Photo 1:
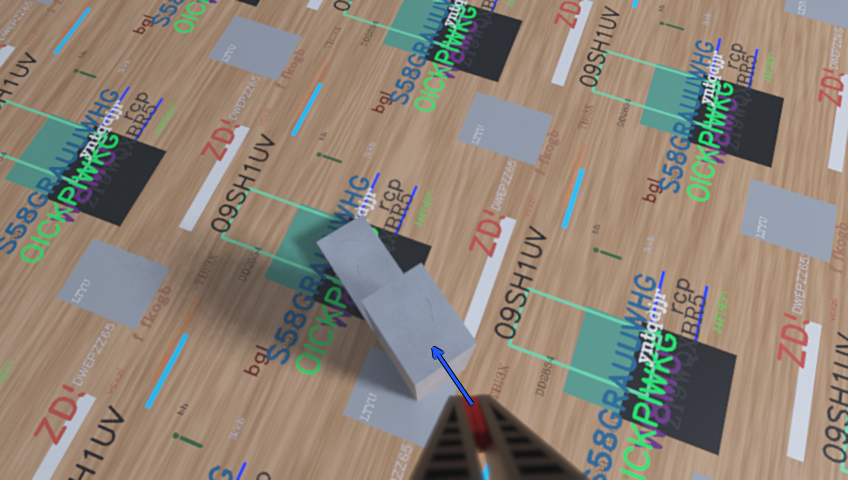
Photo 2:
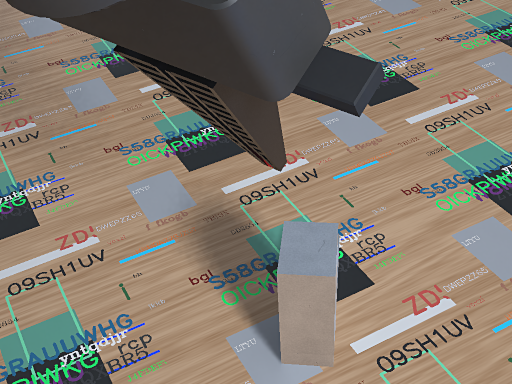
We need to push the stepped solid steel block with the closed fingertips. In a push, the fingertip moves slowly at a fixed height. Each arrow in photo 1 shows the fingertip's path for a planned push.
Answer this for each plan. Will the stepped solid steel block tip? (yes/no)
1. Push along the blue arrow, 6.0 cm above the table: no
